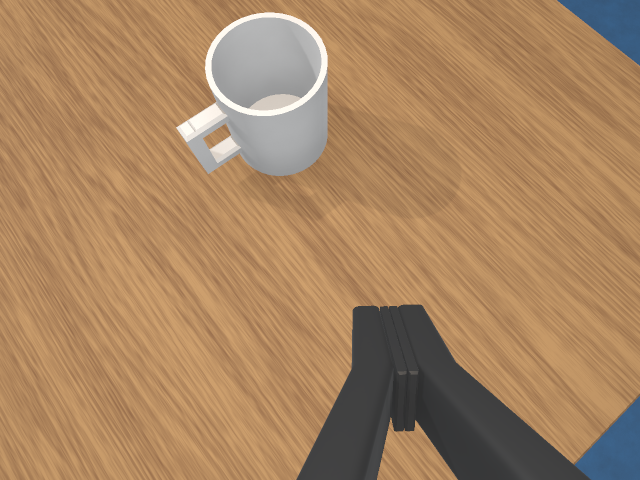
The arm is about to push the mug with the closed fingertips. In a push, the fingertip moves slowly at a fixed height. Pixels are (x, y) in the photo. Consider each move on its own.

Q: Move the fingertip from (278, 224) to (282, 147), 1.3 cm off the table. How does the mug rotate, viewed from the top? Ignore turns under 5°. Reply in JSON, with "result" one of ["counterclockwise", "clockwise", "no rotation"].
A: {"result": "counterclockwise"}

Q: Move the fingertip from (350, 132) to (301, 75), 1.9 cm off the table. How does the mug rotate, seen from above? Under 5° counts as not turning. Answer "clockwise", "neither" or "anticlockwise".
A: anticlockwise

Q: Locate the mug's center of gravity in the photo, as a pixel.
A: (268, 112)
